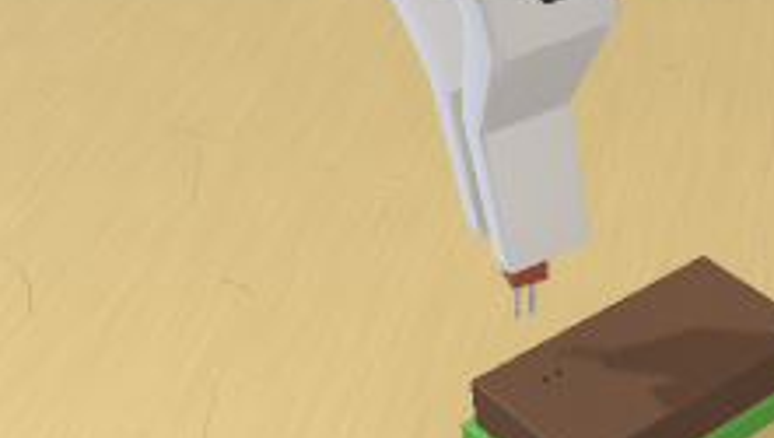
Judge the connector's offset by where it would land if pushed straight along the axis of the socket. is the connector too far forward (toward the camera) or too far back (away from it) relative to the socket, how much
too far back, 8 mm

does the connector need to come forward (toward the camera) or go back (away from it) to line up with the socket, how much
forward, 8 mm

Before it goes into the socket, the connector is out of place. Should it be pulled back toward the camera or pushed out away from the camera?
Pulled back

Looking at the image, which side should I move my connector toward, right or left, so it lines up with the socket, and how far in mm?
Right, 4 mm
